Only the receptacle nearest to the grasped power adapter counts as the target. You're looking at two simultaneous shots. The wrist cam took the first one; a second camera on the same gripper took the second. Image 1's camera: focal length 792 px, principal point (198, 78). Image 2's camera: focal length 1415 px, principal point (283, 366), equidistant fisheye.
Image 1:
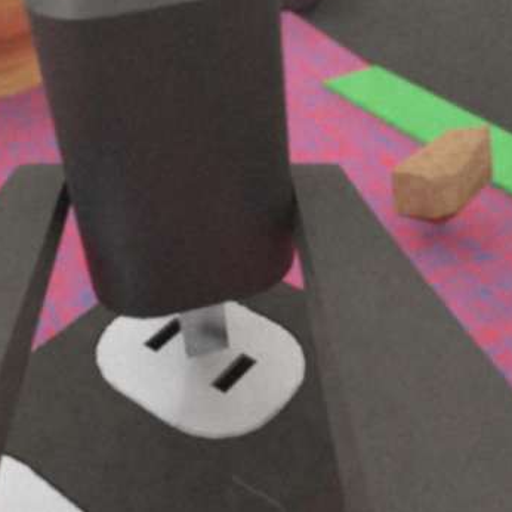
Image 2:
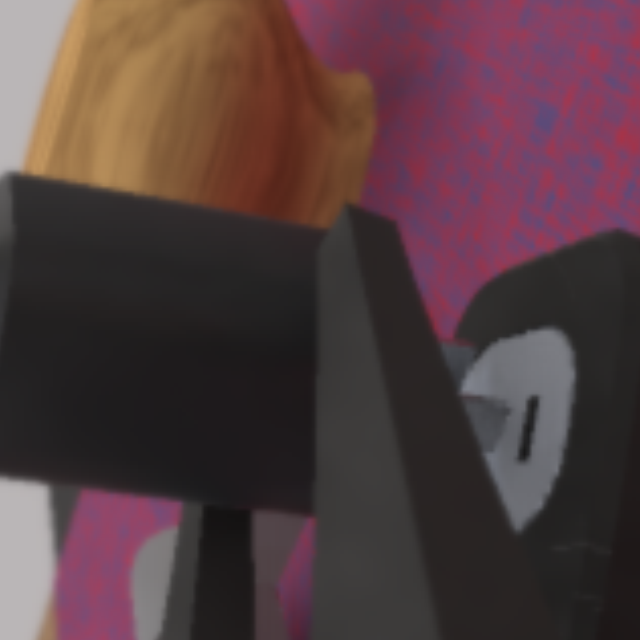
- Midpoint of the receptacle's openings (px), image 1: (199, 352)
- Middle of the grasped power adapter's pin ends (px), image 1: (198, 318)
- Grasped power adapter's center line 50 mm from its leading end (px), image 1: (153, 24)
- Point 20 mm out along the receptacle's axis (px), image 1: (193, 239)
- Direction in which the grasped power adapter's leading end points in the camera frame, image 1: [0.11, 0.86, 0.50]
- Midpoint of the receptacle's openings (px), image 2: (501, 433)
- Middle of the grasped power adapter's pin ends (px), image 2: (485, 396)
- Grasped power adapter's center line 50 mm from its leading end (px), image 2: (65, 331)
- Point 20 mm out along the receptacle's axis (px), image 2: (343, 390)
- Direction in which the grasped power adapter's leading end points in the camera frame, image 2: [0.94, 0.14, 0.31]
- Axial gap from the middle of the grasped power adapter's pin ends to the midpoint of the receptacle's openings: 1.1 mm
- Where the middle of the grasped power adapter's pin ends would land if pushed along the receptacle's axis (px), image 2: (493, 399)
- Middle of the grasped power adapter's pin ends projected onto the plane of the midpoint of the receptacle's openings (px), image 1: (198, 324)

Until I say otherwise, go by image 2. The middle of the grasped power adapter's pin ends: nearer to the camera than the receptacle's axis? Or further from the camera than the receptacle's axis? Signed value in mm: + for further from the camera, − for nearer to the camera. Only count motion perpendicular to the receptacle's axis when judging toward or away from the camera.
4.6

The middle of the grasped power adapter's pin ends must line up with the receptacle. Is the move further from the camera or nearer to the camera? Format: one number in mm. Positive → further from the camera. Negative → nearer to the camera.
-4.6

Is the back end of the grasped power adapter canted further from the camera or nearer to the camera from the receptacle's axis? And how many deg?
Nearer, 2°

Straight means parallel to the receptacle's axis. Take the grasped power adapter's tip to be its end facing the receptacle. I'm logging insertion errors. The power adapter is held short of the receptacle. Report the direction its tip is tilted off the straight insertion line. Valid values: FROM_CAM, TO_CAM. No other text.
FROM_CAM

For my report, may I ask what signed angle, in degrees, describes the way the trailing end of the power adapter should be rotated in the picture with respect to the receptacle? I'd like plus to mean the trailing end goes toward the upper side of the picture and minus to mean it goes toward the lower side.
+6°

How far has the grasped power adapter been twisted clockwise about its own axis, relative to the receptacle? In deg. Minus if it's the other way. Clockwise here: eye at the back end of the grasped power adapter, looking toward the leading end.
39

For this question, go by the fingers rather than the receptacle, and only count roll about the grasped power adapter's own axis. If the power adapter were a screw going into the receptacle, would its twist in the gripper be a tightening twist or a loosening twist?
It would be a loosening twist of 12 degrees.

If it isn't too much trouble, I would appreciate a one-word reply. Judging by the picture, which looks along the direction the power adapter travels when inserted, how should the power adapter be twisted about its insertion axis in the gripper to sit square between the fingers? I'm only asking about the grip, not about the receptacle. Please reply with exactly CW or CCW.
CW
